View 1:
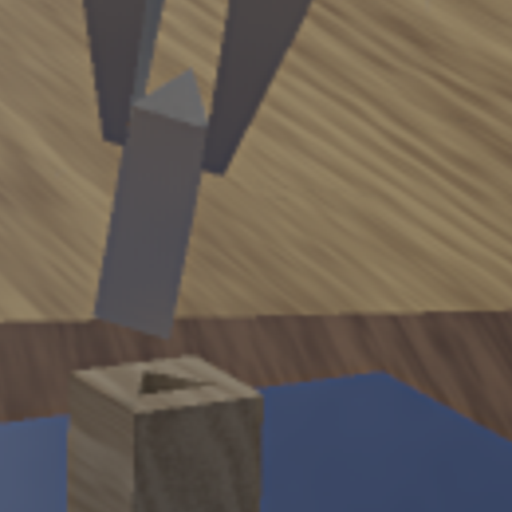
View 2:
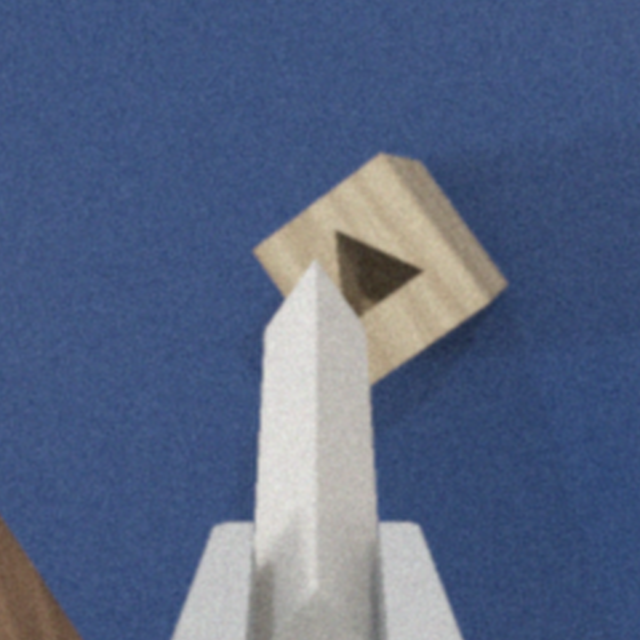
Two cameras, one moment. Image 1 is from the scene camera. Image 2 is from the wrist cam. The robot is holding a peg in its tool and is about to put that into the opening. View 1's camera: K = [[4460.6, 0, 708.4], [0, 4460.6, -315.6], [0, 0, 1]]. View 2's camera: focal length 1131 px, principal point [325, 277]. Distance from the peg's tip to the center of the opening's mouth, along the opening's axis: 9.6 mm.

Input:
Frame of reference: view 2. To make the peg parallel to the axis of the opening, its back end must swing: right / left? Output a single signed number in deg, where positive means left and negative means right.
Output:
12
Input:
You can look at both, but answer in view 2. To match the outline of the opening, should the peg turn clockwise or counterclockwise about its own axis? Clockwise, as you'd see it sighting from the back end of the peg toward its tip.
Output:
Counterclockwise
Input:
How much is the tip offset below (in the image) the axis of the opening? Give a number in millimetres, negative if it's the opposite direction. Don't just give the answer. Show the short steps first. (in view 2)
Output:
Tip at [315, 306], opening at [367, 275]
Gap along the axis ≈ 9.6 mm
Pushed straight in, it lands at [337, 298]
Its miss has a component of 22.7 px down in the image
Scale that way ≈ 9.48 px/mm
Offset = 22.7 / 9.48 = 2.4 mm
Final answer: 2.4
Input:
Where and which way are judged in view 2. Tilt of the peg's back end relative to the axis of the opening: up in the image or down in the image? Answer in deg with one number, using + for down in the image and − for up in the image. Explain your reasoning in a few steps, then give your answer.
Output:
Tip at [315, 306]
30 mm back along its center line: [316, 548]
If it were straight, that would be at [213, 345]
The difference has a component of 213.7 px down in the image
At about 13.37 px/mm, that's 213.7 / 13.37 = 16.0 mm
Its back end leans asin(16.0 / 30) = 32° that way, so its tip points up in the image
Final answer: 32
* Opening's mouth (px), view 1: [165, 383]
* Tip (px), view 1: [138, 311]
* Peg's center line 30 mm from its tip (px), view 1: [168, 148]
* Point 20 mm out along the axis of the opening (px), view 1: [169, 225]
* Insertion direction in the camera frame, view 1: [-0.04, 0.99, 0.13]
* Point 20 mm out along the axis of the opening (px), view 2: [322, 291]
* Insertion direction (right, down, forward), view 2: [0.24, -0.07, 0.97]
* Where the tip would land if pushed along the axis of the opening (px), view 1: [136, 387]
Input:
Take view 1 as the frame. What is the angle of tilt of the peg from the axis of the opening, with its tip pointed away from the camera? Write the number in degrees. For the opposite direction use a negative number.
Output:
34
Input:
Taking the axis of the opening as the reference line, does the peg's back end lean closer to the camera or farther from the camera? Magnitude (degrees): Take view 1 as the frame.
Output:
Closer, 34°
